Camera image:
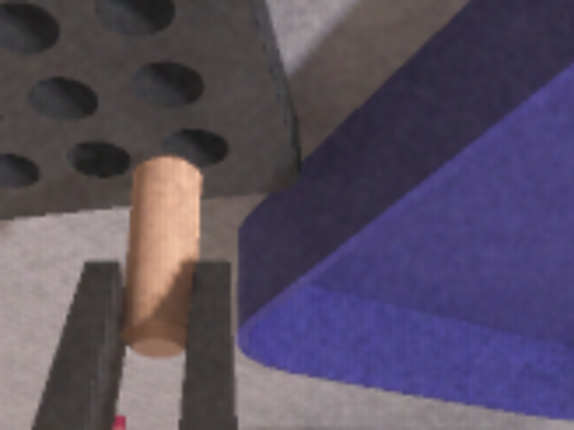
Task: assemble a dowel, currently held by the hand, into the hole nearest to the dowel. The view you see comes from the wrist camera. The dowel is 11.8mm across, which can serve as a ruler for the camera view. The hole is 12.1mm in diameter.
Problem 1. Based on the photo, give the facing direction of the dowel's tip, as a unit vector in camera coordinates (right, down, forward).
[-0.02, -0.88, 0.48]
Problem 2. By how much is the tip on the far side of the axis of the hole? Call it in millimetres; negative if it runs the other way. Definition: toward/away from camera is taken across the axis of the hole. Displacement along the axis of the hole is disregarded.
-1.2
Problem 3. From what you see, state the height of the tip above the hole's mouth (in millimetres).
5.2
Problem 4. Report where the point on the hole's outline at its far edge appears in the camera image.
(193, 167)
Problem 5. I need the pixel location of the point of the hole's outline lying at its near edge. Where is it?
(197, 129)
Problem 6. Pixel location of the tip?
(167, 167)
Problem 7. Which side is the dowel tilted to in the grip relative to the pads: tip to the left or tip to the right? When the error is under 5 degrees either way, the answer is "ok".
ok
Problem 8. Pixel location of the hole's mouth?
(195, 148)
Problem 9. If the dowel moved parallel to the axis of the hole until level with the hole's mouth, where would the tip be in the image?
(169, 143)
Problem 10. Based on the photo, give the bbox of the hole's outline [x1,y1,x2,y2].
[162, 129, 228, 167]
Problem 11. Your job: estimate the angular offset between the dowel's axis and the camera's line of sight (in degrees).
56
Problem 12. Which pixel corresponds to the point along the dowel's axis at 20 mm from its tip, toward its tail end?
(161, 268)
